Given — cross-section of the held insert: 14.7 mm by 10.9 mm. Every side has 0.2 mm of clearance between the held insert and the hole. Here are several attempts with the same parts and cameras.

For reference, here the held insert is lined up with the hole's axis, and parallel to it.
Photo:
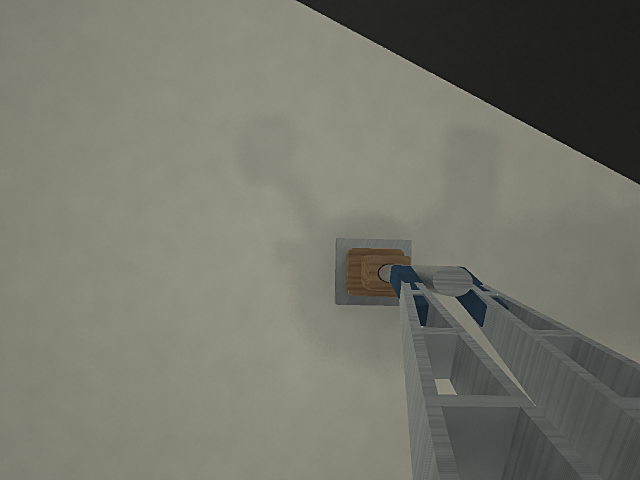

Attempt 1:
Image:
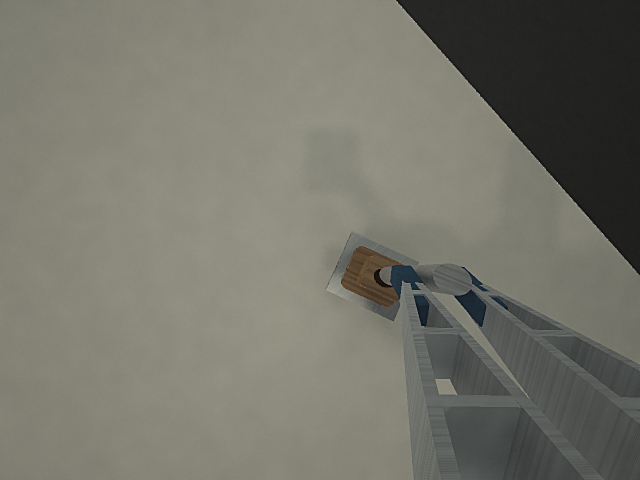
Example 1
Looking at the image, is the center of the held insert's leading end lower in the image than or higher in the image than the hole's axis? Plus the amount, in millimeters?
Higher, 1.5 mm
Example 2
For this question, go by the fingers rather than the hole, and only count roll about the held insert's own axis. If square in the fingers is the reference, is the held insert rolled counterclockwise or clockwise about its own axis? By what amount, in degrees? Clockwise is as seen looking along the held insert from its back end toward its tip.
Clockwise, 20°

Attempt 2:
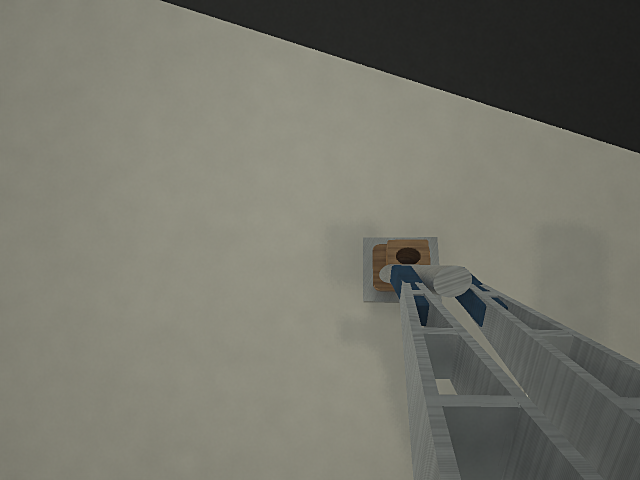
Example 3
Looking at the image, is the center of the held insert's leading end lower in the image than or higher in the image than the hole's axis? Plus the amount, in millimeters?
Lower, 11.6 mm
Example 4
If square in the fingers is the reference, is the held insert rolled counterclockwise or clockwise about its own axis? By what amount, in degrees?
Counterclockwise, 20°

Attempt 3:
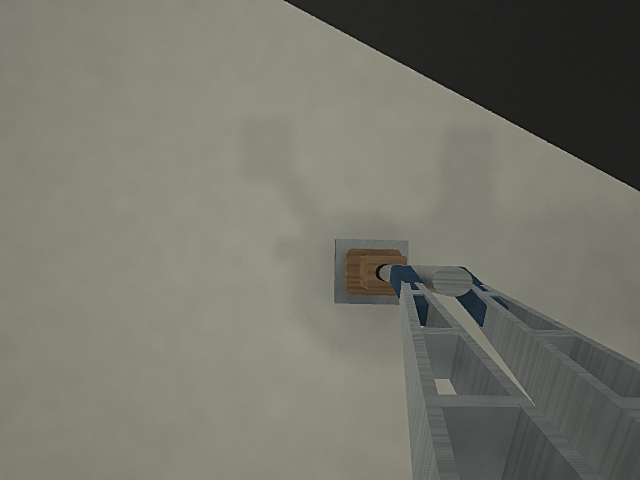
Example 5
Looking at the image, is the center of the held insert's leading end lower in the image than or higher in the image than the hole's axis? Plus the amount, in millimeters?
0.0 mm
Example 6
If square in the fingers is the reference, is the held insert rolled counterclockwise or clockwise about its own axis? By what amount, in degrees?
0°

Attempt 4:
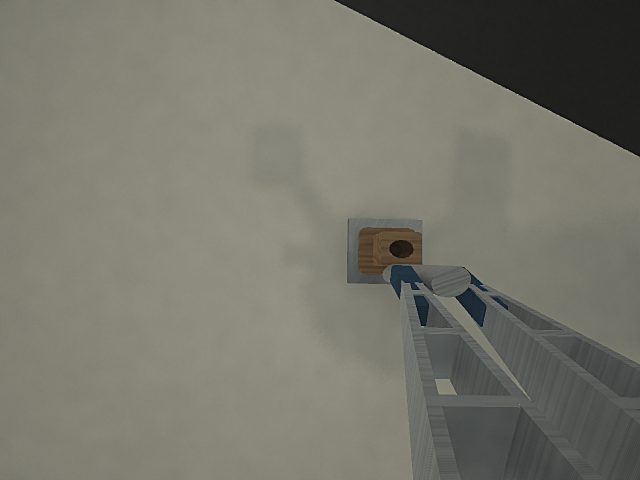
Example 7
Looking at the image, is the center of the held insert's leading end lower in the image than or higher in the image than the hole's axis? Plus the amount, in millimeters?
Lower, 14.9 mm
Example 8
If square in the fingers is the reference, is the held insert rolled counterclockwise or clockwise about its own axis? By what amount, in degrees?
Counterclockwise, 20°

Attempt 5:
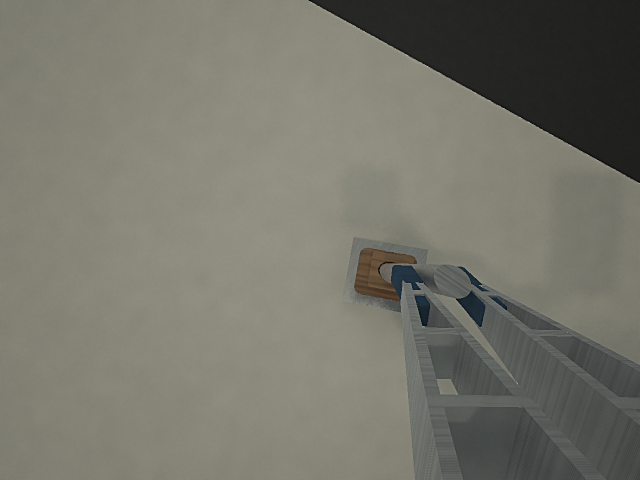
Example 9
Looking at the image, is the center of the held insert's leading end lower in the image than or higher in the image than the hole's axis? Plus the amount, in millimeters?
Lower, 1.7 mm
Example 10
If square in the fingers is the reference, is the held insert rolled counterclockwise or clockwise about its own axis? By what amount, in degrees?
Clockwise, 32°

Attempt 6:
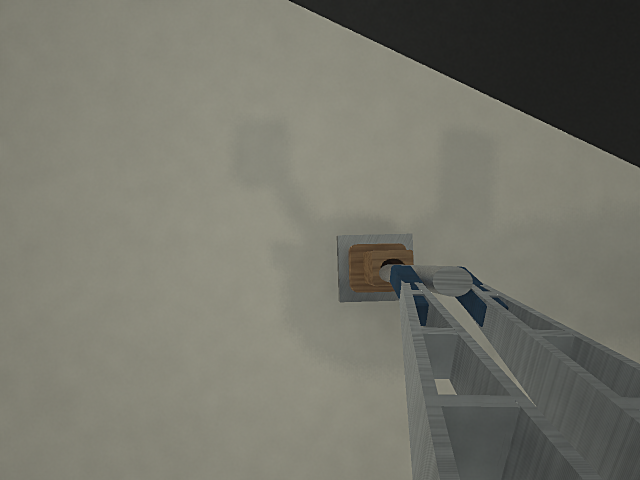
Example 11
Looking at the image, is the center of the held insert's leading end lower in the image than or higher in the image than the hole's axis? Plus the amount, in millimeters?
Lower, 3.3 mm
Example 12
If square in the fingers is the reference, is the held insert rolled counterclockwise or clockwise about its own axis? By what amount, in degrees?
0°

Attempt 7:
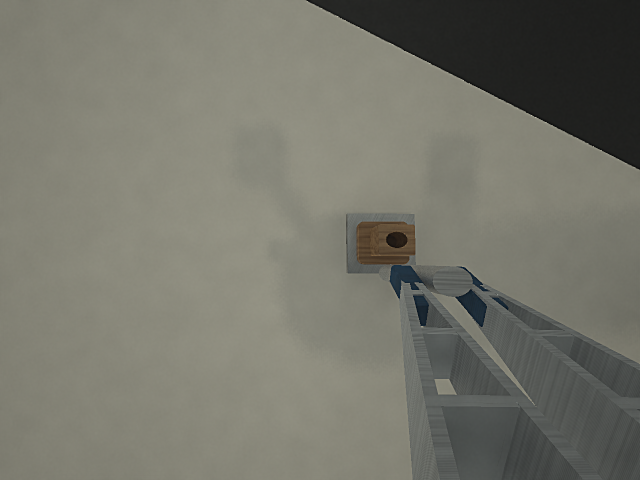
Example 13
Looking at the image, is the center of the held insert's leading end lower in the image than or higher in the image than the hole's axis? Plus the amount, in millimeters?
Lower, 22.2 mm
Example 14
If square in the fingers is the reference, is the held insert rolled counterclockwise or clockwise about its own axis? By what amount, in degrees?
0°
